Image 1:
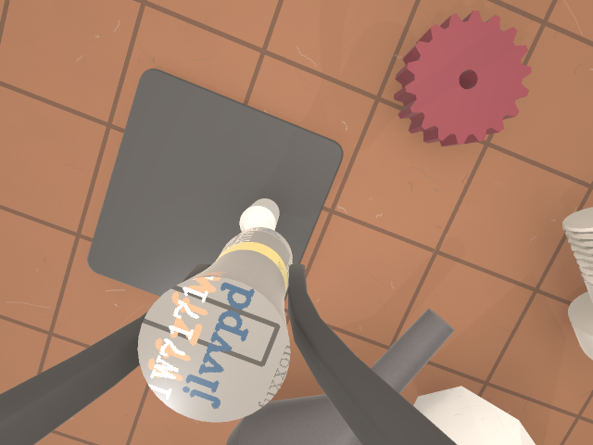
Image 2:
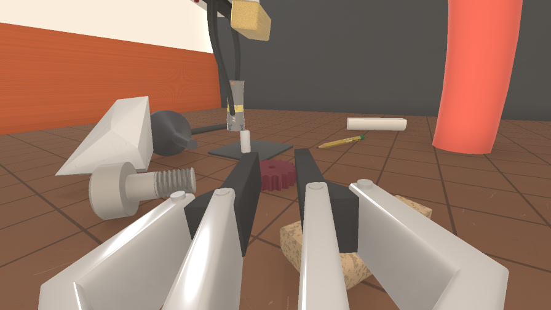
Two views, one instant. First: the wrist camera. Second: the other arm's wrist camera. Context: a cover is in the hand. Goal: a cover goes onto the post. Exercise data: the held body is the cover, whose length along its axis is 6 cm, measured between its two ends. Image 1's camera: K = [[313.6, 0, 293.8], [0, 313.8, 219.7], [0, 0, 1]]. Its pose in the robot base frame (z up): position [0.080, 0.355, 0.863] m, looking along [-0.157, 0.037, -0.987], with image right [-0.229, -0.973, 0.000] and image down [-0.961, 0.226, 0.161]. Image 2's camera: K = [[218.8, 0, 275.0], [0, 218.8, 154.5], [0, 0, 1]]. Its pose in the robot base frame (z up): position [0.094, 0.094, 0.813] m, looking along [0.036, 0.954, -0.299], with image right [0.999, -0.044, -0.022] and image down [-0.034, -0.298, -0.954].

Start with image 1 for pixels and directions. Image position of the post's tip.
(257, 224)
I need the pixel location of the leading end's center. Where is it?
(259, 259)
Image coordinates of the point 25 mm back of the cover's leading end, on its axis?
(248, 281)
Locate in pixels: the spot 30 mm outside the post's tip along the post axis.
(242, 246)
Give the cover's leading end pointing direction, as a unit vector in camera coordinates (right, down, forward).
[0.00, -0.10, 0.99]
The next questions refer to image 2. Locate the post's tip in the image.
(244, 130)
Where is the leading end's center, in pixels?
(235, 129)
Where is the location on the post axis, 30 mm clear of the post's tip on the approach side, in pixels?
(243, 106)
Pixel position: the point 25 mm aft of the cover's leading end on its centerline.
(235, 109)
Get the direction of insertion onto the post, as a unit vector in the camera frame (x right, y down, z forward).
[0.02, 0.95, 0.30]
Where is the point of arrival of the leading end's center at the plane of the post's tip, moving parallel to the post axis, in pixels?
(235, 130)
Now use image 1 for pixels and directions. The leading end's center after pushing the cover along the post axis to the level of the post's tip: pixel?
(260, 258)
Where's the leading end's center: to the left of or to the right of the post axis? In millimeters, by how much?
1 mm right
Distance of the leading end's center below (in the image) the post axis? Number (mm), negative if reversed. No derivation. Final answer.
12
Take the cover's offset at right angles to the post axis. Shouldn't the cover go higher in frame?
Yes
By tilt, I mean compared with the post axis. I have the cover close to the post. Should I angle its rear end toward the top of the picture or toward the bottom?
Bottom
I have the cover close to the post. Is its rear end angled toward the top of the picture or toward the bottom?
Top
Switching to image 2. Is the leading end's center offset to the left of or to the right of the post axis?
left
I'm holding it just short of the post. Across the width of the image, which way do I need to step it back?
To the right.
